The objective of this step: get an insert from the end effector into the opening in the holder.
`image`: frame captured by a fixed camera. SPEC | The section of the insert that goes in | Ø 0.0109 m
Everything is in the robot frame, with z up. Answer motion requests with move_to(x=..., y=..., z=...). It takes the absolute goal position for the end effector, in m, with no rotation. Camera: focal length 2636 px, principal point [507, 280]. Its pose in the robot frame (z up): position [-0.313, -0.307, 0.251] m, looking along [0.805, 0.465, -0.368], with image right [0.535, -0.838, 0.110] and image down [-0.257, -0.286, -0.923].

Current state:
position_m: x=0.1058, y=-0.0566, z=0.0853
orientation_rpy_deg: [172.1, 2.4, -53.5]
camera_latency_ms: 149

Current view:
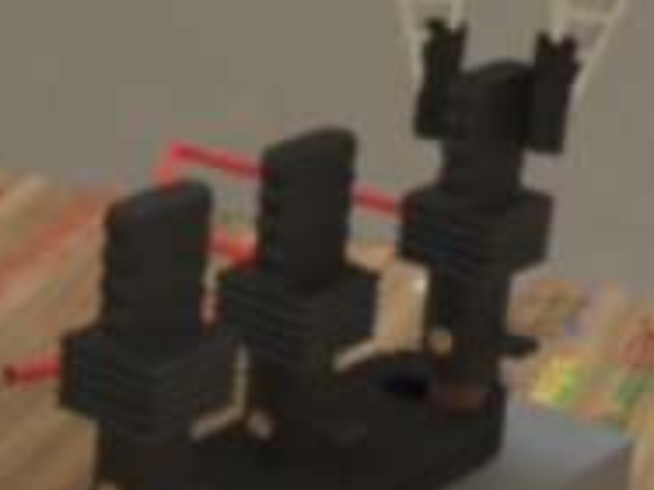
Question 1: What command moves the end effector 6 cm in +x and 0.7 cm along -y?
move_to(x=0.1658, y=-0.0636, z=0.0853)
